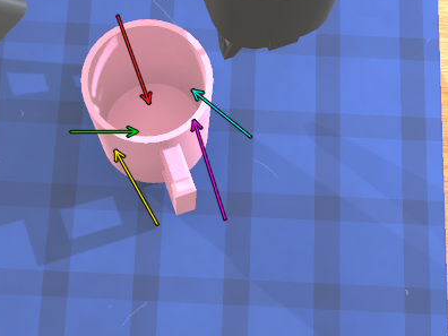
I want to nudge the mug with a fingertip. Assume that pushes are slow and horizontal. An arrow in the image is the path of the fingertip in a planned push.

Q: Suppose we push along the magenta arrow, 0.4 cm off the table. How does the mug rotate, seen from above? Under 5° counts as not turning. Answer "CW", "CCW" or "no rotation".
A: CCW
